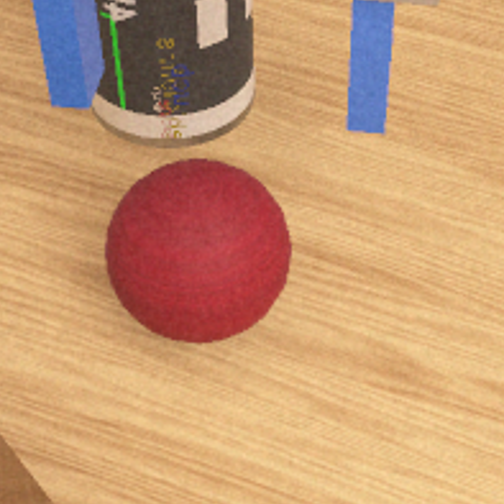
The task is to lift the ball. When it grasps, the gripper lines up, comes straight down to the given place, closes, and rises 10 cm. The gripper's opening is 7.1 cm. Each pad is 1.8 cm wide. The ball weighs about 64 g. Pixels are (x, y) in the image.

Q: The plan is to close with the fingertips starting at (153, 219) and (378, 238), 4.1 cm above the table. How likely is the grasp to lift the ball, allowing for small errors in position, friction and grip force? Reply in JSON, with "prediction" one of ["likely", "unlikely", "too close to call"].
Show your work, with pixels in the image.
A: Way in: a finger hits the ball at (145, 193).
Answer: {"prediction": "unlikely"}
